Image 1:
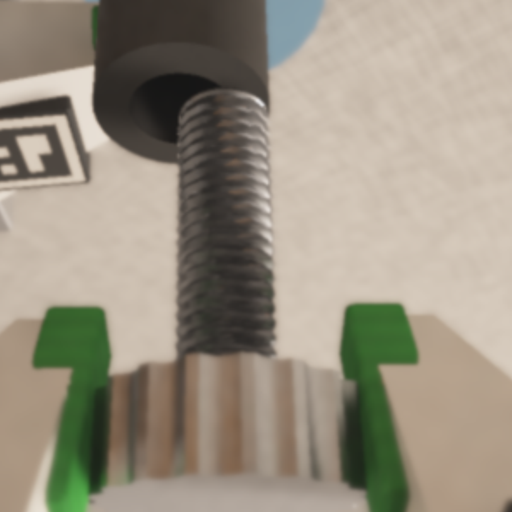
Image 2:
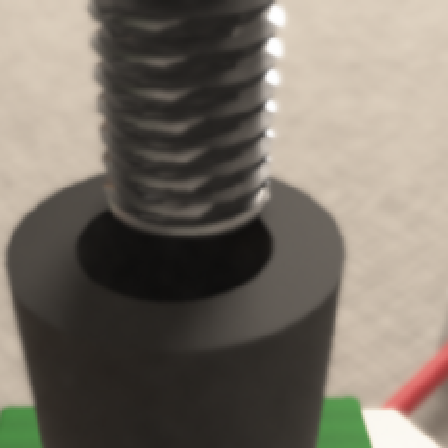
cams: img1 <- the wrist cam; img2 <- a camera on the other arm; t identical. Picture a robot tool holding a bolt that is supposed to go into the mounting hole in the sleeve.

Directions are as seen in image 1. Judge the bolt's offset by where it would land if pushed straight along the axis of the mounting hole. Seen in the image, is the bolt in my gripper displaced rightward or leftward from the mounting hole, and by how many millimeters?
Rightward, 4.5 mm
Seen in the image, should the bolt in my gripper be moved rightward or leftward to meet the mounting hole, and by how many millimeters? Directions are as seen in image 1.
Leftward, 4.5 mm
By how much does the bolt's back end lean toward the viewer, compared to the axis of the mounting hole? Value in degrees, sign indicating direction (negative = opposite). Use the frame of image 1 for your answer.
0
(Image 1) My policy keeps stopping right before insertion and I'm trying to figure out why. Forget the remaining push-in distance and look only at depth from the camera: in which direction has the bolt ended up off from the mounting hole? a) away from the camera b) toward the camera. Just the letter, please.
a
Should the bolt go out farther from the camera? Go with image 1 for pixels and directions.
No
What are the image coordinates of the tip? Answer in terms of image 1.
(223, 116)
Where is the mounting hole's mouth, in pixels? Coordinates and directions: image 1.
(181, 110)
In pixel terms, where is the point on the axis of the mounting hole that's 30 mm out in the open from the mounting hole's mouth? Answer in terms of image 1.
(177, 373)
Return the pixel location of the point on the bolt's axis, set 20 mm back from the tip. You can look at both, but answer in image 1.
(225, 281)
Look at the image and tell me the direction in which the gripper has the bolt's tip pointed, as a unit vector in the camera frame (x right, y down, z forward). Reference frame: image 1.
[-0.01, -0.92, 0.39]
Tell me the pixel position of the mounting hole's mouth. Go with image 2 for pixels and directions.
(174, 243)
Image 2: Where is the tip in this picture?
(187, 199)
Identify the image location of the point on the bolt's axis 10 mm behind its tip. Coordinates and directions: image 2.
(184, 20)
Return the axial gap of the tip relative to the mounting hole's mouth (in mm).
0.1 mm
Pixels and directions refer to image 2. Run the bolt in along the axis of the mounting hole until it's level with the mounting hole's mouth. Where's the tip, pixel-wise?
(187, 201)
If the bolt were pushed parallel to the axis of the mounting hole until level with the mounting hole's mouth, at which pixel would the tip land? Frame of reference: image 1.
(223, 115)
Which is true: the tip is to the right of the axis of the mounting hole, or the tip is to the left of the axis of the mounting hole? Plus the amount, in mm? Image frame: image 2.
Right, 0.8 mm
